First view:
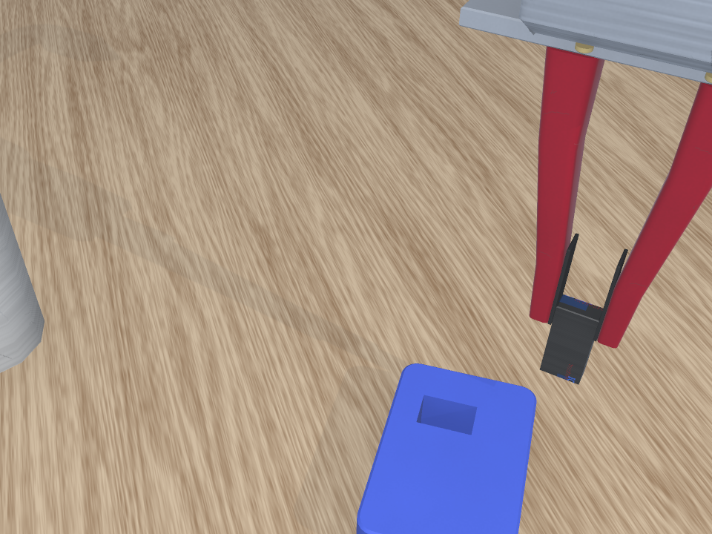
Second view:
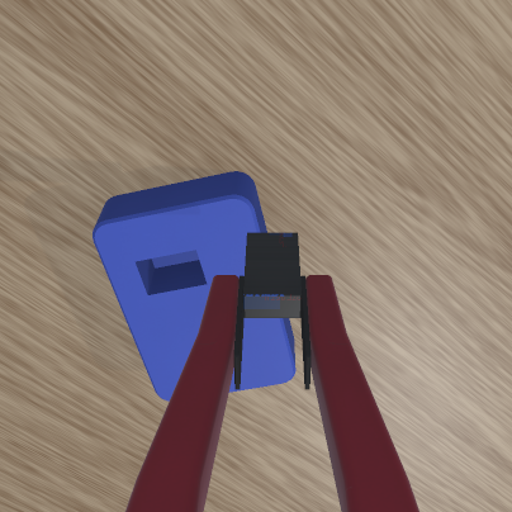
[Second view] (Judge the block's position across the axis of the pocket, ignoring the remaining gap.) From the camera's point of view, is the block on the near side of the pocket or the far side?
The near side.

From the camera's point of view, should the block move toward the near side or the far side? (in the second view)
Toward the far side.

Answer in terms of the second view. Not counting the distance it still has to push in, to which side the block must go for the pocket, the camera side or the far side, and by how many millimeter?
To the far side, 29.9 mm.

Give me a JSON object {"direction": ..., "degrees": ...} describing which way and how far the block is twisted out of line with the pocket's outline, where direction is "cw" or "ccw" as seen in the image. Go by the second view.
{"direction": "cw", "degrees": 12}

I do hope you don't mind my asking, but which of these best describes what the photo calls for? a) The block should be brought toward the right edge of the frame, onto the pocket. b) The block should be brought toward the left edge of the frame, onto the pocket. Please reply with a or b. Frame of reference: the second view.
b

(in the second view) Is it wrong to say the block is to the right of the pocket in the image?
No

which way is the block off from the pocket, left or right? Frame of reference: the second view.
right
